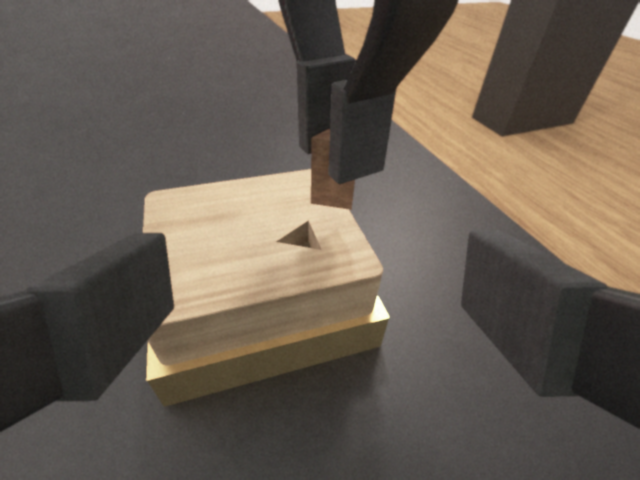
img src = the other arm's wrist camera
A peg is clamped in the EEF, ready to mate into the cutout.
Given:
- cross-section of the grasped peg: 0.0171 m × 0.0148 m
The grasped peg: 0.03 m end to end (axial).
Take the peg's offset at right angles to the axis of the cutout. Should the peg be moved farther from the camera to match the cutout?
No

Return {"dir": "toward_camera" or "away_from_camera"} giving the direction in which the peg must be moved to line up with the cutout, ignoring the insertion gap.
{"dir": "toward_camera"}

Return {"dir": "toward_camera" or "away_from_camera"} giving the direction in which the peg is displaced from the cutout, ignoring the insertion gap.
{"dir": "away_from_camera"}

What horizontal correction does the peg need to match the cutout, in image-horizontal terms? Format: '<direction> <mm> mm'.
left 12.6 mm

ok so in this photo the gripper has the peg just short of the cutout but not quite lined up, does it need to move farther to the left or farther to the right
farther to the left

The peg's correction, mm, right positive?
-12.6 mm
